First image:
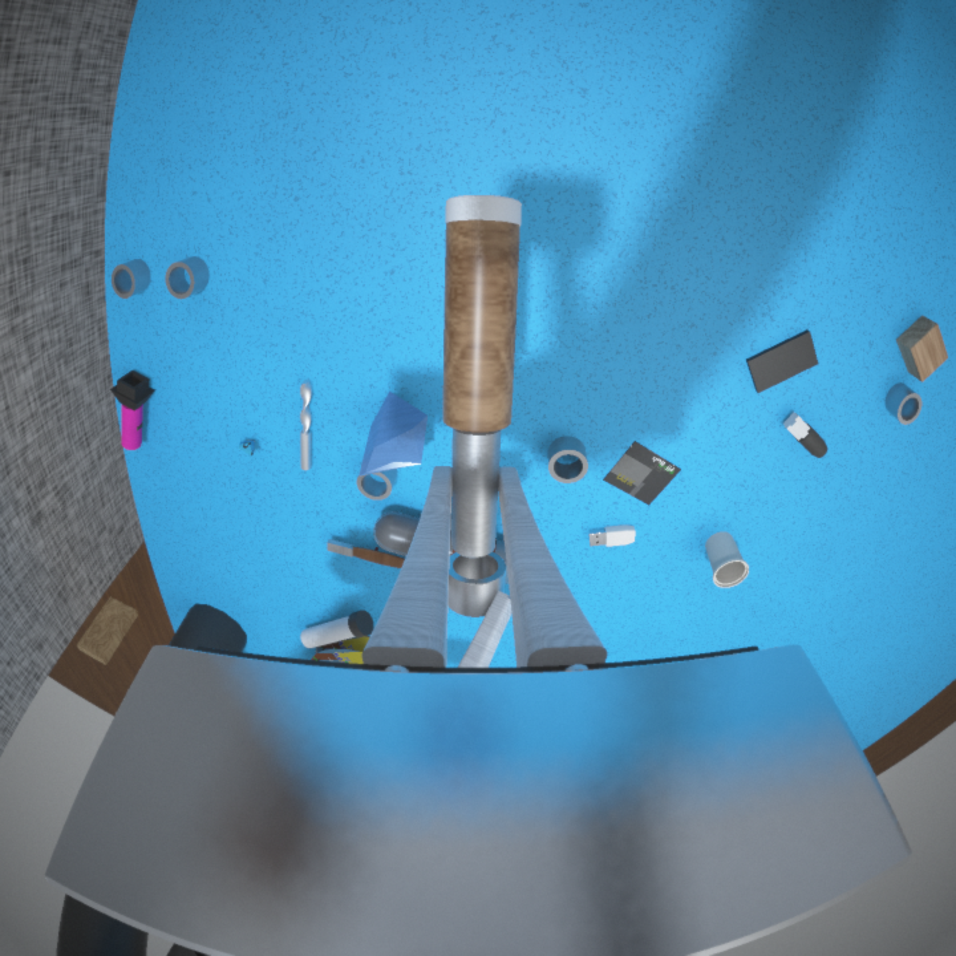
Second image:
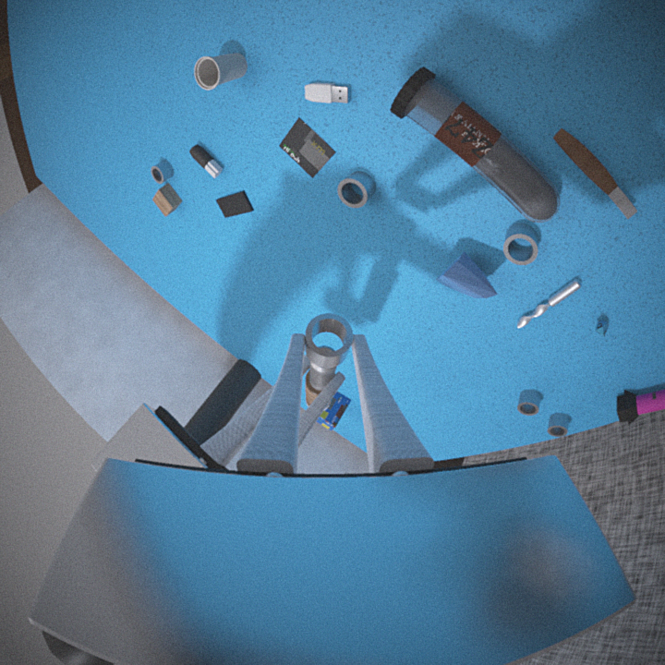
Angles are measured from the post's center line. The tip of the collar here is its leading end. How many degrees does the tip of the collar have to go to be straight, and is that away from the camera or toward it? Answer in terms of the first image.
2.4°, away from the camera

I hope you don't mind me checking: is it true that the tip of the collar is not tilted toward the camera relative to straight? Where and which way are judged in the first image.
No

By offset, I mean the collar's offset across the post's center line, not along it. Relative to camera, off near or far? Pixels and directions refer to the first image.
Far

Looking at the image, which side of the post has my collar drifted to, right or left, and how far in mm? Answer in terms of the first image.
Right, 1.1 mm

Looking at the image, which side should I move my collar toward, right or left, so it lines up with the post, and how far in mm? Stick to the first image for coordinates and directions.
Left, 1.1 mm
